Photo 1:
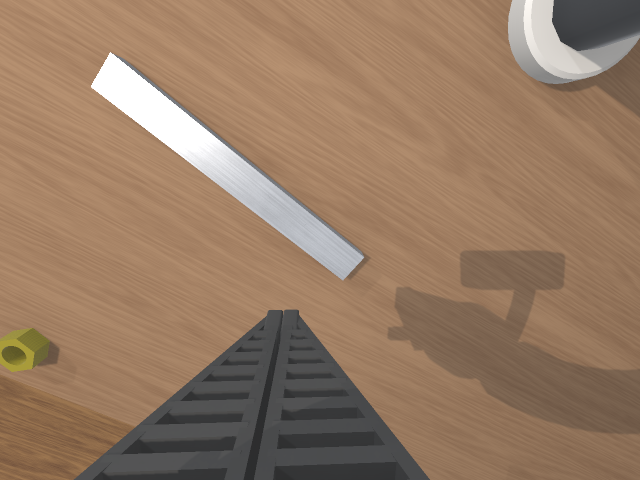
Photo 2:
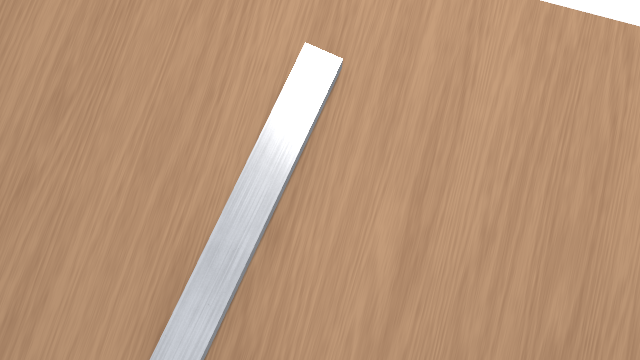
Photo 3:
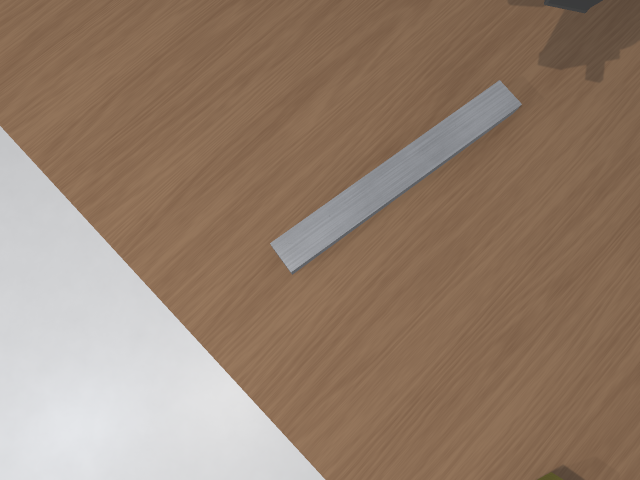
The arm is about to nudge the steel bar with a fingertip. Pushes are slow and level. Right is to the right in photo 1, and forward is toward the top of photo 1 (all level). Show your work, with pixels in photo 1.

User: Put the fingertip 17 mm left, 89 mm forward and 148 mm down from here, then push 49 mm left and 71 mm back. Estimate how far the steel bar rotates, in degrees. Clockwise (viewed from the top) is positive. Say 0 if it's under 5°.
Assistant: Center of mass: (242, 179)
Path: (272, 116) to (216, 209)
Looking along the push, its line passes 6 mm right of the center of mass.
Pushing on the right turns it counterclockwise.
Answer: -28
